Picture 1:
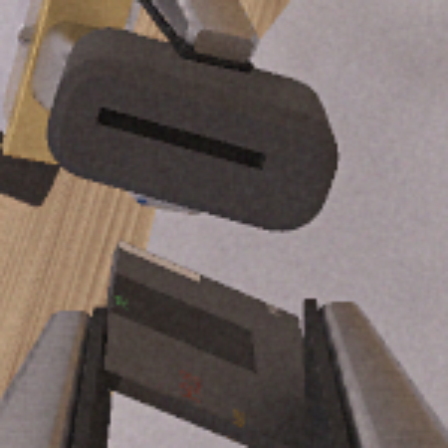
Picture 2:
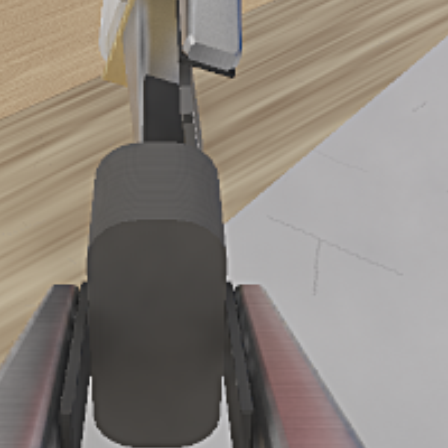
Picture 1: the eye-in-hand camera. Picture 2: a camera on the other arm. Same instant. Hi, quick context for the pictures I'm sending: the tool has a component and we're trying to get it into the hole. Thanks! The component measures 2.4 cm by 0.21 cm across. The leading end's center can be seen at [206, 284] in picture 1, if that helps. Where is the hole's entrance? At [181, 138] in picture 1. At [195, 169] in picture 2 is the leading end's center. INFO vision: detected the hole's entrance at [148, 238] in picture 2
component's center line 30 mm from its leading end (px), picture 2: [190, 89]
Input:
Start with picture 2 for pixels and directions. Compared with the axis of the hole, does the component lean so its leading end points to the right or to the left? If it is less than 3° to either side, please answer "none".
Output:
none
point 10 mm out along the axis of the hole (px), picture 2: [148, 200]
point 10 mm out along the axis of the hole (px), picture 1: [181, 162]
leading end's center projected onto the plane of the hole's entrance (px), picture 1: [203, 202]
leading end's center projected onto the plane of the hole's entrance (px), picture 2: [201, 267]
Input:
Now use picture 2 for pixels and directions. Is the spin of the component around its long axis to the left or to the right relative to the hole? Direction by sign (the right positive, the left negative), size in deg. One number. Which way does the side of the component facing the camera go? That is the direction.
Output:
-8
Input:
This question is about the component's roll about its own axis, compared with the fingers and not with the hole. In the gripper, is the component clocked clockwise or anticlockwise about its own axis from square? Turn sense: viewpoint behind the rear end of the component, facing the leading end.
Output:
clockwise
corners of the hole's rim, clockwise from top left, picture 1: [100, 106], [267, 154], [261, 170], [95, 123]
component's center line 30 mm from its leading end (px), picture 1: [211, 412]
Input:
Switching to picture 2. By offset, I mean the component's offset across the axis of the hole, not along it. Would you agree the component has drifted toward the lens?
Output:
No
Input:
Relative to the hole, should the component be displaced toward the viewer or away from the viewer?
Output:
Toward the viewer
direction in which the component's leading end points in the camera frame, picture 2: [0.00, 0.48, -0.88]
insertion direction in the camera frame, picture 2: [0.00, 0.48, -0.88]
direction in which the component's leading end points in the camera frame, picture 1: [0.00, -0.25, 0.97]
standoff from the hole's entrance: 28 mm
